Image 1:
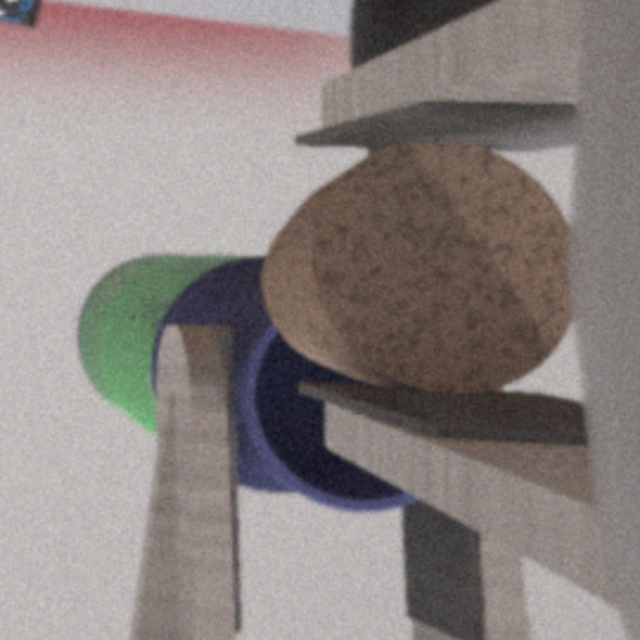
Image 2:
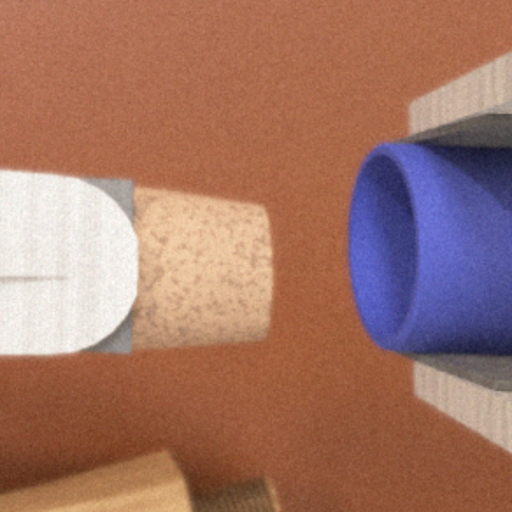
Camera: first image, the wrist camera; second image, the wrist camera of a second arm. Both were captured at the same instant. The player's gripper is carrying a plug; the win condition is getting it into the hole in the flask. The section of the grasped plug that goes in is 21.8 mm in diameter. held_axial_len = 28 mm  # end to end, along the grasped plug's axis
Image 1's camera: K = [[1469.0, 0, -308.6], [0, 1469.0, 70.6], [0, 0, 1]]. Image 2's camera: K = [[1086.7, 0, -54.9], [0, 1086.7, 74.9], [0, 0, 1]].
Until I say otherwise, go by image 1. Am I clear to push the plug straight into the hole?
No. Tilt the plug's tail end 5° toward the bottom of the picture, pivoting on its leading end. Shift the plug 12 mm toward the bottom of the picture and 6 mm away from the viewer. Then slide it straight in.

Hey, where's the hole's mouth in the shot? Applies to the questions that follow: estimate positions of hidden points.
(357, 399)

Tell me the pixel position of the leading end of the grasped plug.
(348, 286)

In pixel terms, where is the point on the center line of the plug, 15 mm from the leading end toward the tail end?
(395, 275)

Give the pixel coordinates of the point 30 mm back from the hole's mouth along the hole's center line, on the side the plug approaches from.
(459, 431)

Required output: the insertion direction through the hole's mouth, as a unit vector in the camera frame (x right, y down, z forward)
[0.12, 0.12, 0.99]

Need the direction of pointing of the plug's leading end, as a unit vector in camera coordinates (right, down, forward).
[0.12, 0.22, 0.97]

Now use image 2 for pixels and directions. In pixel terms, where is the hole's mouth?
(380, 245)

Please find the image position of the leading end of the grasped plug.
(261, 272)

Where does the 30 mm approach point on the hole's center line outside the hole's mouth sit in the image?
(138, 235)

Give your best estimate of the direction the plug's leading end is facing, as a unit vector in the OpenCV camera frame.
[0.99, 0.02, -0.14]

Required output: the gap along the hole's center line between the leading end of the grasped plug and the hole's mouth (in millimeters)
11 mm

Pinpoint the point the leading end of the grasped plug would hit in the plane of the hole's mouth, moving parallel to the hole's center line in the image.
(346, 275)

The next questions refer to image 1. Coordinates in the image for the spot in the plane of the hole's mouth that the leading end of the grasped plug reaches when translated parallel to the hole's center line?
(316, 283)

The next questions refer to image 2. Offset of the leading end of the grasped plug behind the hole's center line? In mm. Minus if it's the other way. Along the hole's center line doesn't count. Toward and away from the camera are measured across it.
13

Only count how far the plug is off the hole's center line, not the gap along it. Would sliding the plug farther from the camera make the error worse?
Yes
